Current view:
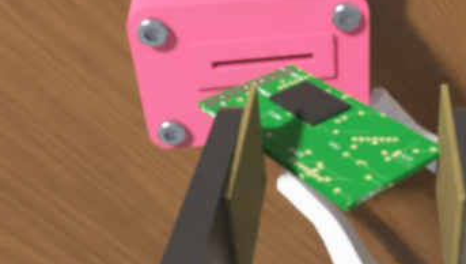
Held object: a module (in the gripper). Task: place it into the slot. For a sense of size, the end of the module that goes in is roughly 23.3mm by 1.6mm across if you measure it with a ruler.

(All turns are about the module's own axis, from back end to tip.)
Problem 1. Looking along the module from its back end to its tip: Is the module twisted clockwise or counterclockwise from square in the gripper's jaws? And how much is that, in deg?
Counterclockwise, 2 degrees
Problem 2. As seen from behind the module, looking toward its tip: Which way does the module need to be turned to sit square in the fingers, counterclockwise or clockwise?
Clockwise
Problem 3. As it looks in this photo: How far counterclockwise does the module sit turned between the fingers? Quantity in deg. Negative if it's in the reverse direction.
2
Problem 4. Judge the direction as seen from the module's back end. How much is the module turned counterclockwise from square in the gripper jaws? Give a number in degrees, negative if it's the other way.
2
